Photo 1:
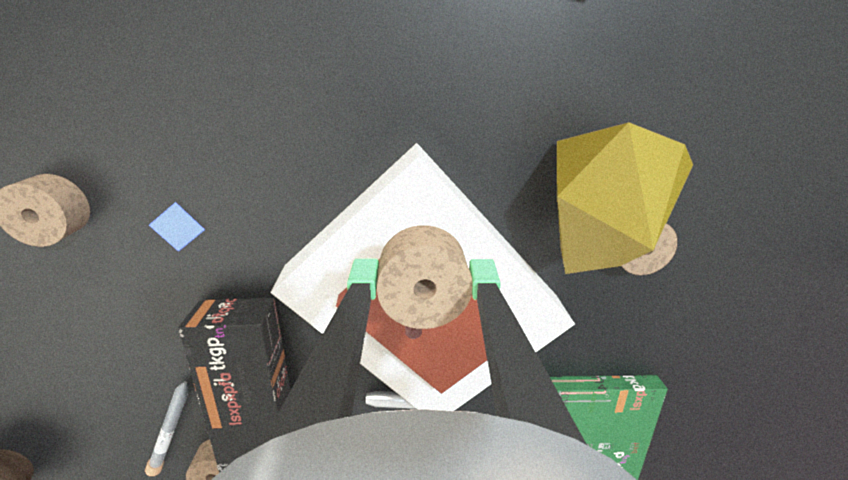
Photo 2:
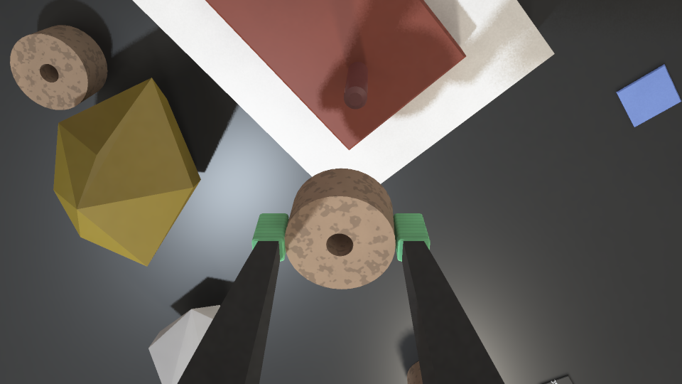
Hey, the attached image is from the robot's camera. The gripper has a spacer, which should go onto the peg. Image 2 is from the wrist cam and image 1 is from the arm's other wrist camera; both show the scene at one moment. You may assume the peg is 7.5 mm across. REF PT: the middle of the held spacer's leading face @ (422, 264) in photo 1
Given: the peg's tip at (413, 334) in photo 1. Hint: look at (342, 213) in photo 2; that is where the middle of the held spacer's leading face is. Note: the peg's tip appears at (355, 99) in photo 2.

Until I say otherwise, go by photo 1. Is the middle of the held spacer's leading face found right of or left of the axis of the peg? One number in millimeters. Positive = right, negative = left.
6
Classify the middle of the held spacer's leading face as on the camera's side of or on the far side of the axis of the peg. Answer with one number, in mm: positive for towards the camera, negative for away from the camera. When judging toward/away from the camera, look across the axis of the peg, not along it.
38
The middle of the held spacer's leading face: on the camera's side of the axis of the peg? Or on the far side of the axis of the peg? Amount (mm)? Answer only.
camera's side, 38 mm
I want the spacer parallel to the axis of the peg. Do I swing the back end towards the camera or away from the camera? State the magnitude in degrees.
towards, 1 deg
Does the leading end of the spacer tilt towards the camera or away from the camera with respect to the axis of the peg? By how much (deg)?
towards, 1 deg
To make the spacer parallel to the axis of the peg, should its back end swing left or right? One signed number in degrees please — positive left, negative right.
0
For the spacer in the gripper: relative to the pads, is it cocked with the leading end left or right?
left
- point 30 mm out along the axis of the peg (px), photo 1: (416, 381)
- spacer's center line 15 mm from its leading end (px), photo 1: (424, 283)
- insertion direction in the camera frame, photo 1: [-0.06, -0.40, 0.91]
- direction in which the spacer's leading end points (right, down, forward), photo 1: [-0.05, -0.42, 0.91]
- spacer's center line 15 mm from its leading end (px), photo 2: (340, 237)
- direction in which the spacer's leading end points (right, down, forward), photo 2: [0.05, -0.47, 0.88]
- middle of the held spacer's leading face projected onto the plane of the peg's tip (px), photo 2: (343, 203)
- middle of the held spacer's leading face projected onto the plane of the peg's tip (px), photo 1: (421, 257)
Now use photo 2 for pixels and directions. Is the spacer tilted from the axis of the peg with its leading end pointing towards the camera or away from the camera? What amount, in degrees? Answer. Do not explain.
away, 1 deg
